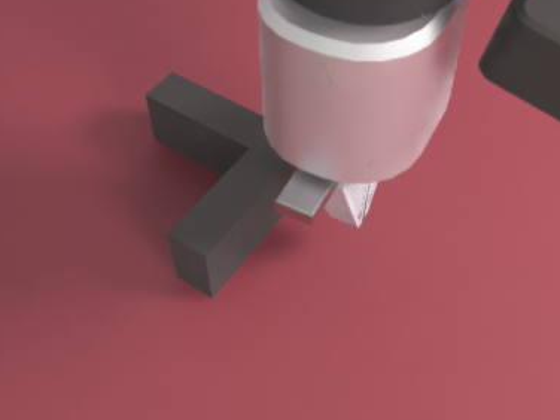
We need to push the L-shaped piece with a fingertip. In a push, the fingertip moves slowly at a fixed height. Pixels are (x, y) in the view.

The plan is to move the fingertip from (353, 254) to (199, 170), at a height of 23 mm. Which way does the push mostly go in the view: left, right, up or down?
left

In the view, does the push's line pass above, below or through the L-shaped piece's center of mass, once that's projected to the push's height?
Below it

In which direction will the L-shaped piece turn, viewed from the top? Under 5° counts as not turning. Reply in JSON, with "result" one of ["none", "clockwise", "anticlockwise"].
{"result": "clockwise"}
